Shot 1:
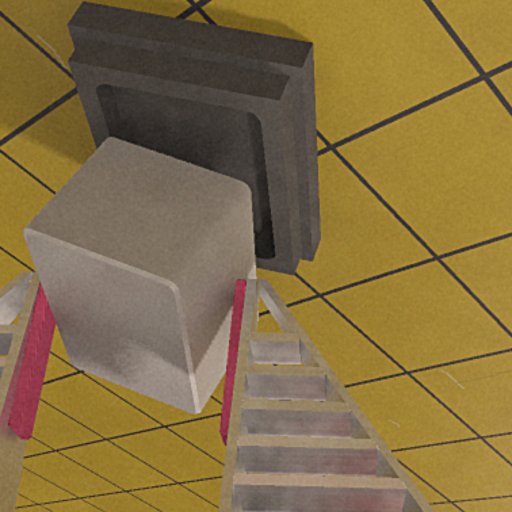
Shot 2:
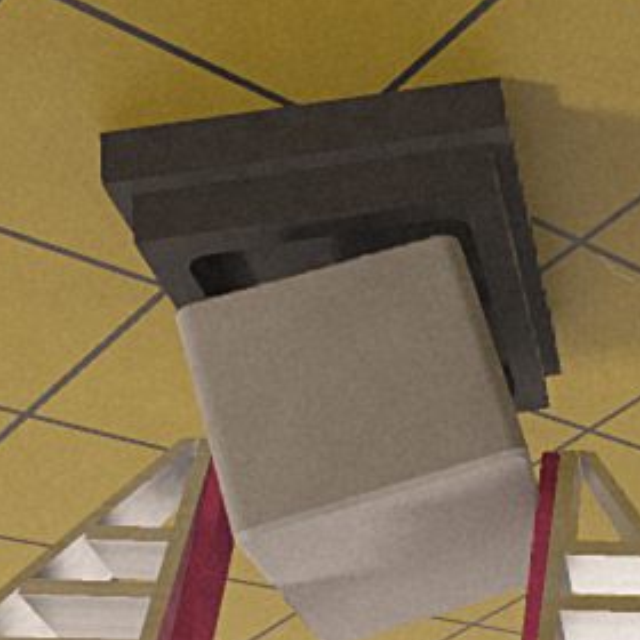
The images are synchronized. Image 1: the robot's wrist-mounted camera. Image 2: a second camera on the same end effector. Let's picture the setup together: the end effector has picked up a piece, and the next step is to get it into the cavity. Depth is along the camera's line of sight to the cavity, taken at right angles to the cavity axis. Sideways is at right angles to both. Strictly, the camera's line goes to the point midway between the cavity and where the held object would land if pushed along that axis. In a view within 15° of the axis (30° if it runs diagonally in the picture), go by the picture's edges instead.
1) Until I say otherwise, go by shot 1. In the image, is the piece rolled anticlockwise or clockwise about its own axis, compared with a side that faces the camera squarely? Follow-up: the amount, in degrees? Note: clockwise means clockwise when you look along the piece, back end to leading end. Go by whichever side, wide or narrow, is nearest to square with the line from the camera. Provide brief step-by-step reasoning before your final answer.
Across its leading end, its midline runs from [127, 211] to [253, 257]
Square to the camera, that would run from [129, 189] to [247, 276]
So it's rolled about 29° anticlockwise
So: Anticlockwise, 29°
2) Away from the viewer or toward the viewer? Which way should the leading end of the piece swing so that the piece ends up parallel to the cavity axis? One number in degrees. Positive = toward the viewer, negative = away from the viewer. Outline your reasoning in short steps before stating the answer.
Leading end at [189, 234]
20 mm back along its center line: [127, 316]
If it were straight, that would be at [146, 327]
The difference has a component of 0.5 px toward the viewer
At about 2.94 px/mm, that's 0.5 / 2.94 = 0.2 mm
Its back end leans asin(0.2 / 20) = 1° that way, so its leading end points away from the viewer
So: +1
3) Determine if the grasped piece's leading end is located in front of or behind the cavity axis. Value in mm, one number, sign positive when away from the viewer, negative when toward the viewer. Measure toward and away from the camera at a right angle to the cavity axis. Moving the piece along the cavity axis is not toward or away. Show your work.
Shot 1: leading end at [189, 234], cavity at [193, 180]
Shot 2: leading end at [355, 354], cavity at [370, 336]
Let g be the gap along the axis, d the offset away from shot 1's camera, and s the offset to the right in shot 1
s ≈ 3.3 mm
In shot 1 it looks 8.6 mm out along the axis: 0.79 g + 0.61 d - 0.01 s = 8.6
In shot 2 it looks 1.7 mm out along the axis: 0.84 g - 0.52 d - 0.14 s = 1.7
Solving: g = 6.3 mm, d = 6.0 mm
So: +6.0
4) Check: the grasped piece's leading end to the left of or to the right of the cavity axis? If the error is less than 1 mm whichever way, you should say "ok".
Right
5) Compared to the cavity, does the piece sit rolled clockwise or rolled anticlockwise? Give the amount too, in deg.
Clockwise, 1°
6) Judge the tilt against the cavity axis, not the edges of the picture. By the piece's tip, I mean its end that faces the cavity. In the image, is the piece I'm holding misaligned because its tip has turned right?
Yes
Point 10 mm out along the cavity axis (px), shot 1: [172, 223]
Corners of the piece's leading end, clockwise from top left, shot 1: [110, 135], [249, 183], [257, 318], [141, 275]
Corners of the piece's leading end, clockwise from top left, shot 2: [177, 306], [449, 231], [494, 392], [276, 456]
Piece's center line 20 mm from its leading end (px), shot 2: [408, 532]
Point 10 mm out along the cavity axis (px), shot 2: [379, 418]
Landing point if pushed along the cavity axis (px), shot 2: [349, 302]
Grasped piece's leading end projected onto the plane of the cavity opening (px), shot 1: [201, 207]
